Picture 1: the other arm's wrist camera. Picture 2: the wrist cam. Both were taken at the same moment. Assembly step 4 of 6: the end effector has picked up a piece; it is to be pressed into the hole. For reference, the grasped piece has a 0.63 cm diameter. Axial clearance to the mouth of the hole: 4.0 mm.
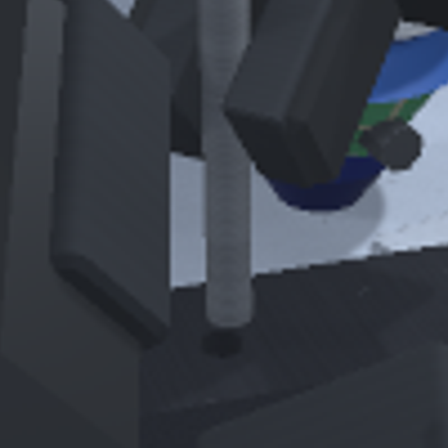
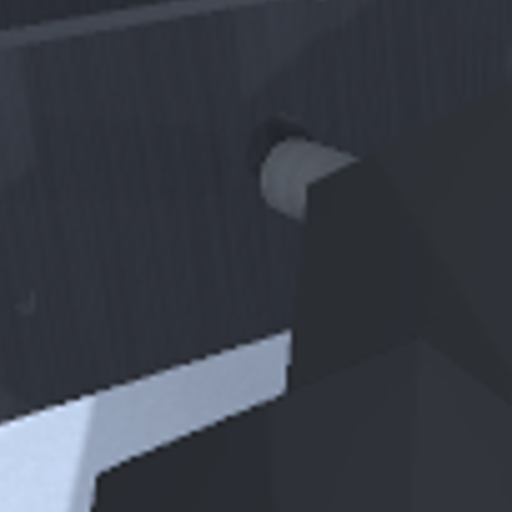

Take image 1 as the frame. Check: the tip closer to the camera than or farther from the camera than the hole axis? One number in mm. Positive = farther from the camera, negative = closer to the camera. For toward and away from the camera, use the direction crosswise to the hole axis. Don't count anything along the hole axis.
1
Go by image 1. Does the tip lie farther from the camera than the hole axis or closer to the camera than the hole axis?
Farther
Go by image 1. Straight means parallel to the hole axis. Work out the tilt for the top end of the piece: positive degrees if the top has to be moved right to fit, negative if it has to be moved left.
+2.0°
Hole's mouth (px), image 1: (222, 344)
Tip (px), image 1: (229, 315)
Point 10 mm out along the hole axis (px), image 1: (223, 283)
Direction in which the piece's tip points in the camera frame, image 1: [0.03, 0.84, 0.54]
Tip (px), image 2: (292, 175)
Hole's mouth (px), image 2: (280, 153)
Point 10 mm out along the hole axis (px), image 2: (344, 174)
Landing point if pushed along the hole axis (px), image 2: (268, 167)
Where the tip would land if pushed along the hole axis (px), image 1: (229, 338)
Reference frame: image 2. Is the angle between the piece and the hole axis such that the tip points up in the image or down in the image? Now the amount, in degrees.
Unclear from this view: somewhere between 24.0 degrees up and 4.0 degrees down. I'd look again from closer, or from another side.
